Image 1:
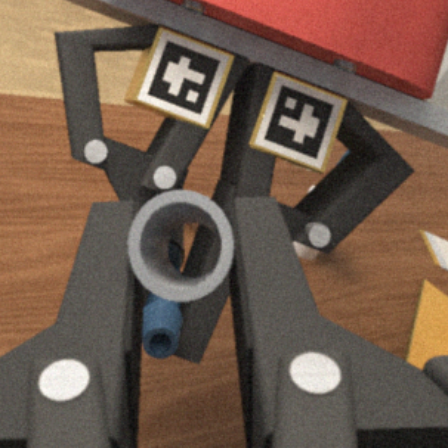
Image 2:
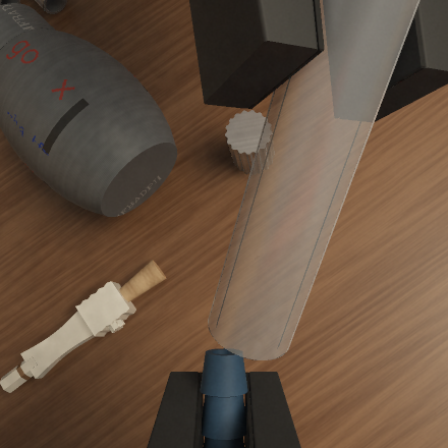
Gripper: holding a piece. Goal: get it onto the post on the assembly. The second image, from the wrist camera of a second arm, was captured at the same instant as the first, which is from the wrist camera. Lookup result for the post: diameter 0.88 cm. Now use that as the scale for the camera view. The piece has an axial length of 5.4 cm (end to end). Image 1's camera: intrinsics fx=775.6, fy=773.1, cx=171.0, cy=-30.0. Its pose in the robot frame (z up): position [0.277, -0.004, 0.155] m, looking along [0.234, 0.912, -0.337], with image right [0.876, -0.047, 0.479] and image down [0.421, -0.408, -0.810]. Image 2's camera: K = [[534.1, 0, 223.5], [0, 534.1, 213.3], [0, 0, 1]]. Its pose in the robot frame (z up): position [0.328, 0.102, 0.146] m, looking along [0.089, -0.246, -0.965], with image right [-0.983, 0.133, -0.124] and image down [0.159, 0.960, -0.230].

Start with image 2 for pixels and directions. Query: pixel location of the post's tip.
(223, 351)
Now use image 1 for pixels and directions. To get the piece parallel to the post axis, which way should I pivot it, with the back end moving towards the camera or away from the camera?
Away
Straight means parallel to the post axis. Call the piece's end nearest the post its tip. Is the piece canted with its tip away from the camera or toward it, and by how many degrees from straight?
Tip away from the camera, 32°
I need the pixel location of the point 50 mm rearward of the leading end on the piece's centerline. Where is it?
(182, 245)
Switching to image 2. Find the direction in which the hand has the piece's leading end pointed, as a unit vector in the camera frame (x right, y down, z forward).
[-0.24, 0.88, 0.42]
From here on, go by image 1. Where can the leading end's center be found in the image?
(193, 249)
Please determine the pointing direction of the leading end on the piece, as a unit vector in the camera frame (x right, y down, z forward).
[0.05, 0.35, 0.94]
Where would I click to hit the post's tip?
(160, 343)
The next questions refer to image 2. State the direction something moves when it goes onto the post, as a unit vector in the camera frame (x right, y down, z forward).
[0.00, 1.00, -0.06]
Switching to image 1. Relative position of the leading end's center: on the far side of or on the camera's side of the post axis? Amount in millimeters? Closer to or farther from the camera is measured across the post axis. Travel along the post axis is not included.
Camera's side, 24 mm
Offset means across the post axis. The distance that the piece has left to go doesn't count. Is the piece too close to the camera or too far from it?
Too close
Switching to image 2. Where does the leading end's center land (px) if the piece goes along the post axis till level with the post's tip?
(248, 387)
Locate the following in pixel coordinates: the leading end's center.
(248, 332)
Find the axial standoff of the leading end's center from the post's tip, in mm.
7 mm
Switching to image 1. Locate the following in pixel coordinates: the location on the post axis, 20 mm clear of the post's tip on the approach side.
(157, 423)
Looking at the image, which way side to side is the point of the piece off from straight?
Right
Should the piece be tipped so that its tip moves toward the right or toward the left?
Its tip should move toward the left.
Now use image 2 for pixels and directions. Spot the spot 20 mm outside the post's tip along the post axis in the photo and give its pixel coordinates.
(223, 242)
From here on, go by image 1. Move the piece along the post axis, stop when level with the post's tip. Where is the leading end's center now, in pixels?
(192, 227)
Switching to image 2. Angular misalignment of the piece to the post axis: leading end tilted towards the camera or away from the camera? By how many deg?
Away, 29 deg
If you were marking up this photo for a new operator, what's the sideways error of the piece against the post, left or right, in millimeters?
Right, 4 mm
